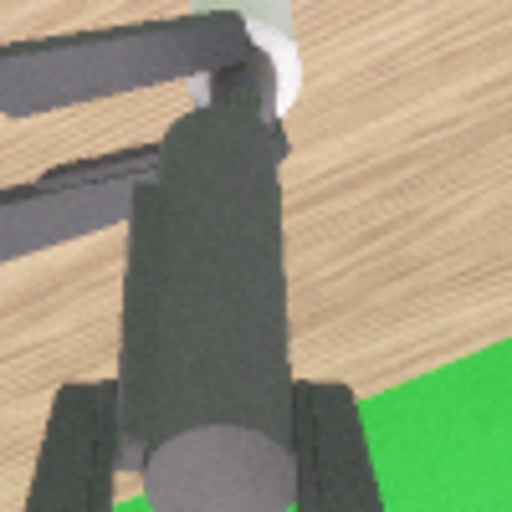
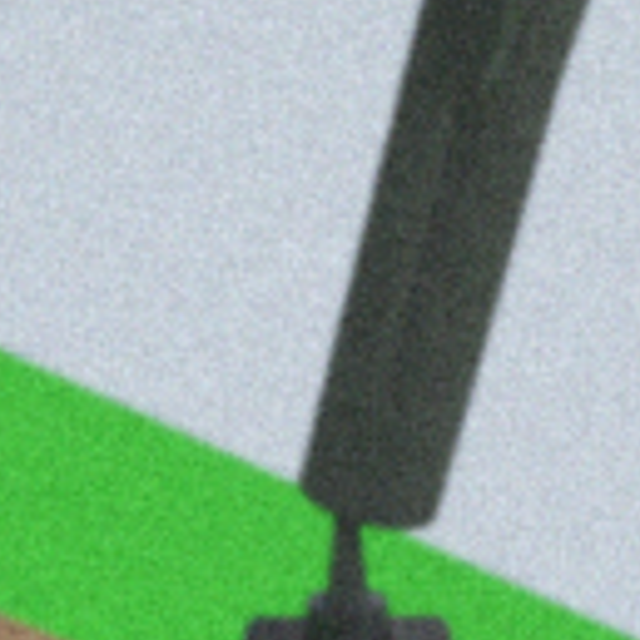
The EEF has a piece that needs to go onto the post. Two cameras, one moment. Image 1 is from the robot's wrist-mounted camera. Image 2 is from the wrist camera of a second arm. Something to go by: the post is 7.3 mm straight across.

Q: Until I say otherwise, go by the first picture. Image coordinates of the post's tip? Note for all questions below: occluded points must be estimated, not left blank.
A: [244, 122]
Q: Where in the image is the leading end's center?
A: [218, 155]
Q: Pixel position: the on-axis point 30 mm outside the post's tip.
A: [249, 228]
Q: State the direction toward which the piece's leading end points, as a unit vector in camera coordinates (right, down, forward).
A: [-0.02, -0.53, 0.85]
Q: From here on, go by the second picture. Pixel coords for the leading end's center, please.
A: [366, 501]
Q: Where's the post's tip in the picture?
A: [347, 518]
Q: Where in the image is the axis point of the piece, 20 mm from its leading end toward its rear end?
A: [432, 257]
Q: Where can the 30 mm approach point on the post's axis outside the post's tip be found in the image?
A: [347, 138]
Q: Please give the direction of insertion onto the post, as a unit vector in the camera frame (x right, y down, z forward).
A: [0.00, 0.98, 0.22]
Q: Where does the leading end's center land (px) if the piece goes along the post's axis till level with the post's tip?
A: [366, 530]
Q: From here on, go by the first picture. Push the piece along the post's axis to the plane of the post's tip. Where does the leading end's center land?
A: [218, 147]
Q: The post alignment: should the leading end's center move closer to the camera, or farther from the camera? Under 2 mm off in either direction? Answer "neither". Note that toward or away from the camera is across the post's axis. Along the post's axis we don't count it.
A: Closer
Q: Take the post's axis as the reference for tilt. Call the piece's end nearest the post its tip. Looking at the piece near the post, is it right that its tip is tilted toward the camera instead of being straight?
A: Yes
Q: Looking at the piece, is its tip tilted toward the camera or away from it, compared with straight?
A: toward
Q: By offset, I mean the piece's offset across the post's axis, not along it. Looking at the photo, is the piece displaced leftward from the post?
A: Yes
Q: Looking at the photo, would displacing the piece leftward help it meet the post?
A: No
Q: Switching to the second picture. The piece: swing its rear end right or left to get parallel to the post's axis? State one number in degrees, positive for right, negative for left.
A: -14
